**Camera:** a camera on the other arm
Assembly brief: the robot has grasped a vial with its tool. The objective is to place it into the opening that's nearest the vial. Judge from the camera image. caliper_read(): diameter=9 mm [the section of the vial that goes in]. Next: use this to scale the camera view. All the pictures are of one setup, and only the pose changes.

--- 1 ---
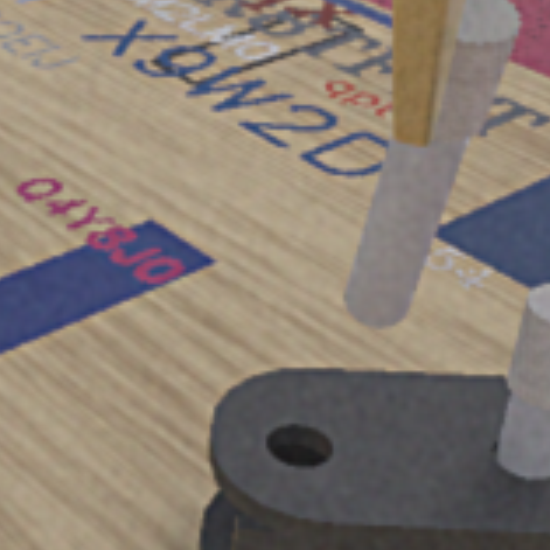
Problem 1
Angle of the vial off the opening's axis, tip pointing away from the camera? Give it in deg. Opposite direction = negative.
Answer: 13
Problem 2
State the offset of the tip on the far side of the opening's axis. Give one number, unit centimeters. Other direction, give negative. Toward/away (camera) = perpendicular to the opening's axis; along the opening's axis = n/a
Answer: -0.2
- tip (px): [374, 306]
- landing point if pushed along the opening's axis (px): [347, 461]
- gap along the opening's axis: 2.8 cm

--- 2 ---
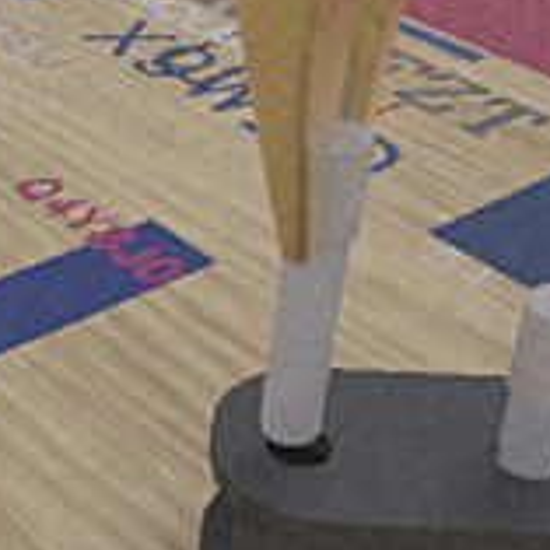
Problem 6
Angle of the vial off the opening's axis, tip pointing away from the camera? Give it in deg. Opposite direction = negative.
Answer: 0
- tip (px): [289, 427]
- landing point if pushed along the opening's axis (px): [287, 444]
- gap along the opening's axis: 0.3 cm

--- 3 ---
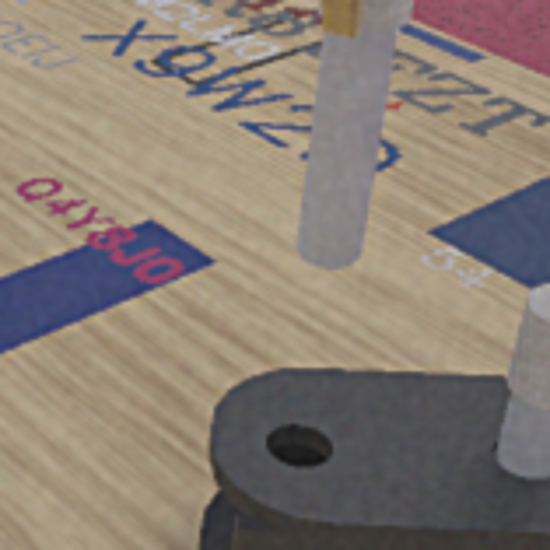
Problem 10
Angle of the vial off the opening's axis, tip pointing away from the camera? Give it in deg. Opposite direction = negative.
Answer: 0
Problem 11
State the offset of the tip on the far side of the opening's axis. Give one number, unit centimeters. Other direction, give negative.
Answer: 0.0
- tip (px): [328, 253]
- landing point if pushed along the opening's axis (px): [299, 445]
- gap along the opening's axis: 3.4 cm

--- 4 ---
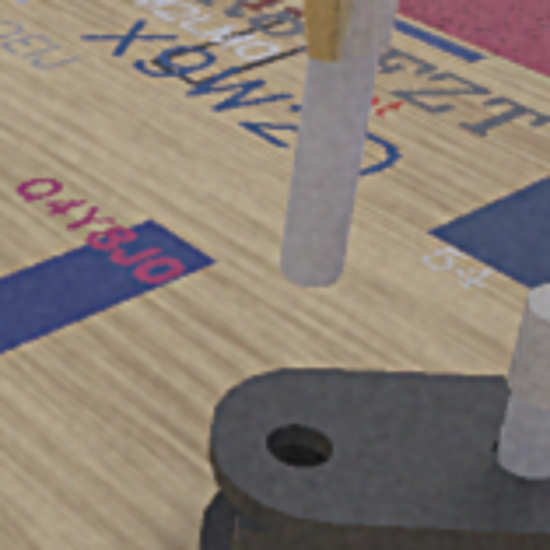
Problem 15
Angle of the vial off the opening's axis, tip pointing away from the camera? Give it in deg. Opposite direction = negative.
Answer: -3
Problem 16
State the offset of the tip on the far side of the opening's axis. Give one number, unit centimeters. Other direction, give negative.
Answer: 0.3
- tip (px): [310, 273]
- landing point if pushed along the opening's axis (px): [287, 430]
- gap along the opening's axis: 2.9 cm

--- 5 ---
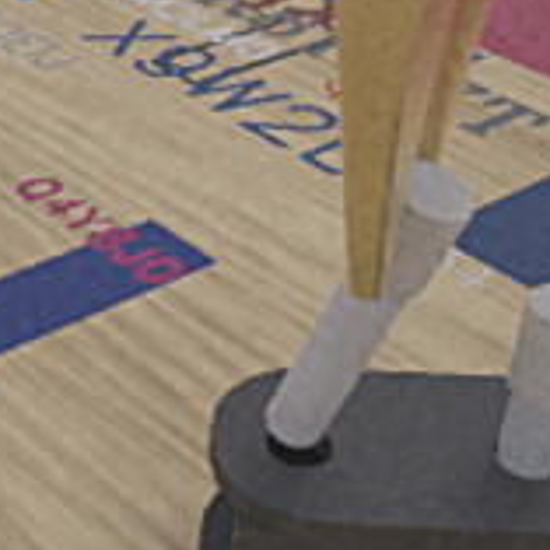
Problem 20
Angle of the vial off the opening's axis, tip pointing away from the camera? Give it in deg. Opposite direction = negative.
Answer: 10
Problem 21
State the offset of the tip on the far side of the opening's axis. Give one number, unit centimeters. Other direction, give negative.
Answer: 0.0
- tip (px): [292, 425]
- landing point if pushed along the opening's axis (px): [290, 443]
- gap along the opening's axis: 0.4 cm

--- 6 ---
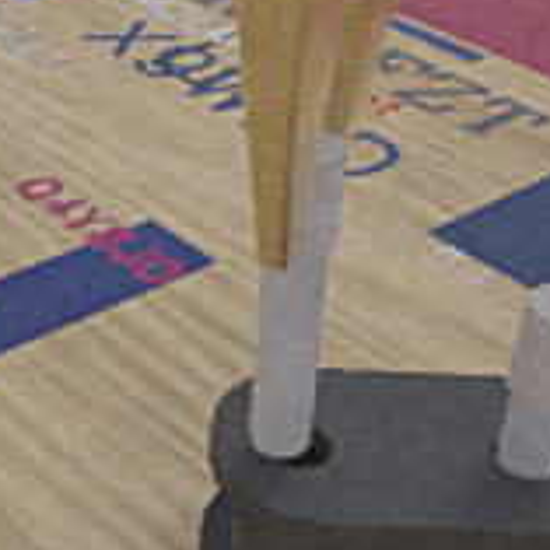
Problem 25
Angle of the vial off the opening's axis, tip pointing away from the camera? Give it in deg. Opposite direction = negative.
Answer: -1
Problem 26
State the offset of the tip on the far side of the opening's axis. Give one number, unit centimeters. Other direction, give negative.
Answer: -0.2
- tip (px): [279, 440]
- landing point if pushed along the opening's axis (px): [278, 450]
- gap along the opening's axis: 0.2 cm

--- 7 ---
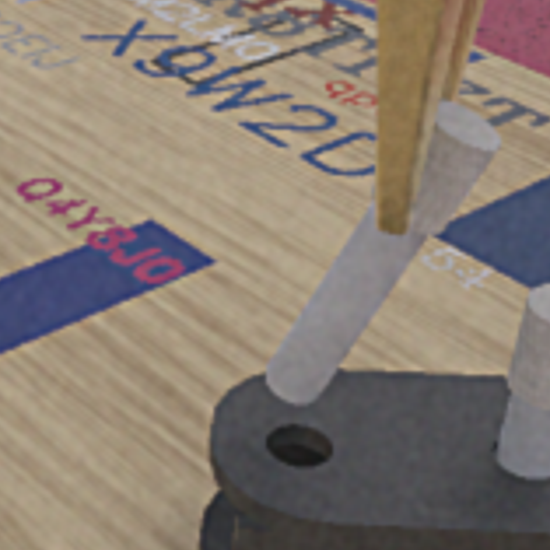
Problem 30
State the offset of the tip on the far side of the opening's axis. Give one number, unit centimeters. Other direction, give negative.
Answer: 0.5
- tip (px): [289, 385]
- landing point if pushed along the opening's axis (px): [284, 424]
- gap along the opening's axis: 0.8 cm

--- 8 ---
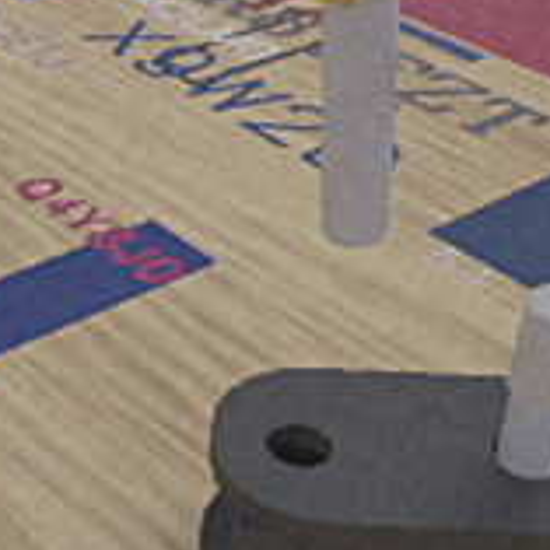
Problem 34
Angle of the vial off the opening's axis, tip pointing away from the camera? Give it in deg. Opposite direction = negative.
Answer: 2
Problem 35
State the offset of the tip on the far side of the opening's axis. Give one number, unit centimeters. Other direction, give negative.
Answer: -0.2
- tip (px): [354, 232]
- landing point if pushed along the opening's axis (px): [318, 458]
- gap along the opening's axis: 4.0 cm
